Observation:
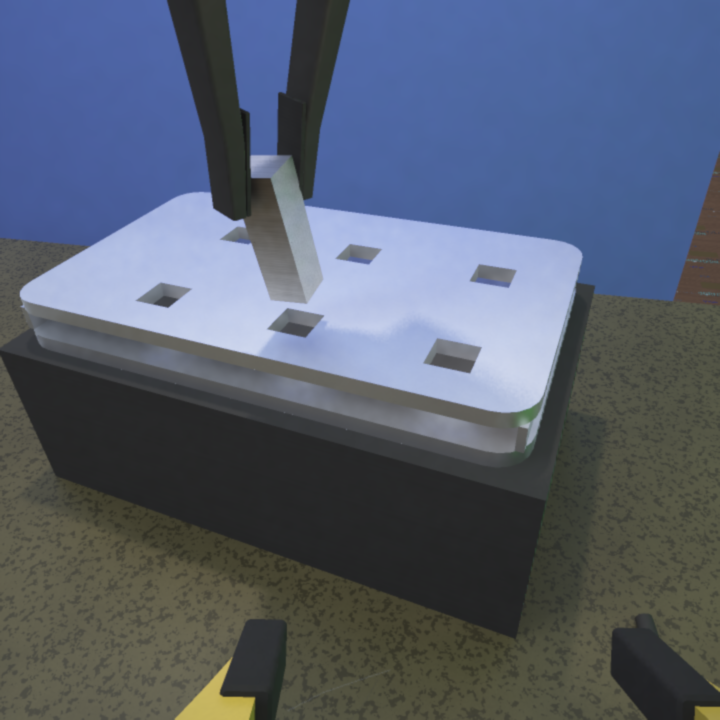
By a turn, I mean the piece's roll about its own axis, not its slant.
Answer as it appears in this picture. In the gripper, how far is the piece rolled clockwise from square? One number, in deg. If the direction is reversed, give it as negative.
-23
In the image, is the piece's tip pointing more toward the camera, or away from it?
away
